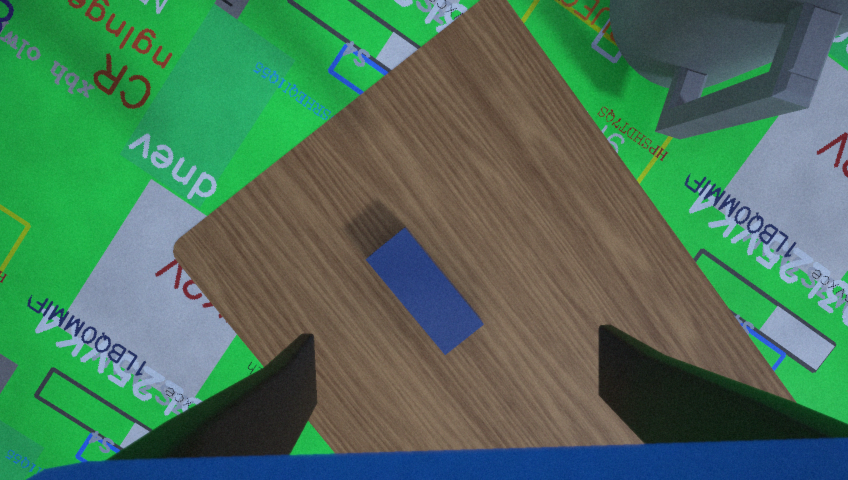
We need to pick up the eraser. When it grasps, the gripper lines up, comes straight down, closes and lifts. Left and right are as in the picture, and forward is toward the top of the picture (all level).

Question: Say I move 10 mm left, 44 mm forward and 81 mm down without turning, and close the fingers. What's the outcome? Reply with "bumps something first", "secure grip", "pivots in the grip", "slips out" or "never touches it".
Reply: slips out

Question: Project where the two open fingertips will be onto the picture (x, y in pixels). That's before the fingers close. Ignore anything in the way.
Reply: (332, 219) and (514, 213)

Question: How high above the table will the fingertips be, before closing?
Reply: 4 mm
